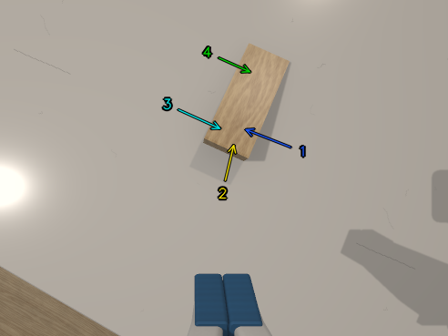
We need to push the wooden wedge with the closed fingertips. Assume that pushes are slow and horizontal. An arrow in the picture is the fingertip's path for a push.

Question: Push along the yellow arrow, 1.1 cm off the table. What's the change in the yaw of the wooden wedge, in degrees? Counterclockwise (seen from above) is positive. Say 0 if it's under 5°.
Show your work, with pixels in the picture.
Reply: The push goes from [225, 180] to [233, 145].
In the picture, it goes mostly up.
The center of mass is at [241, 113].
The push's line passes through the center of mass.
Pushing up, through the center of mass, slides it with almost no turn.
Answer: 0
